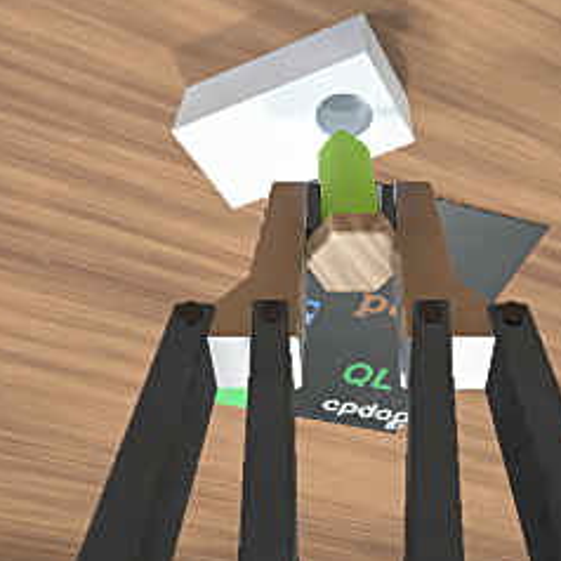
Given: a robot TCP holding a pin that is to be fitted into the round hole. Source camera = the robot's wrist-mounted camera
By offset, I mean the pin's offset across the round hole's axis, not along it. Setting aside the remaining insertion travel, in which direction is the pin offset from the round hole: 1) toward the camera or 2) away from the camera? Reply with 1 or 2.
2

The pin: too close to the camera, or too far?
Too far

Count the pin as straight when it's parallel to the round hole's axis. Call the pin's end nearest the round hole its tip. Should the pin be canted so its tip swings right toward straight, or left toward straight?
Right

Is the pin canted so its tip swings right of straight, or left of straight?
Left

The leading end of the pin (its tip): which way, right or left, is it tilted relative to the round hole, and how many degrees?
Left, 4°
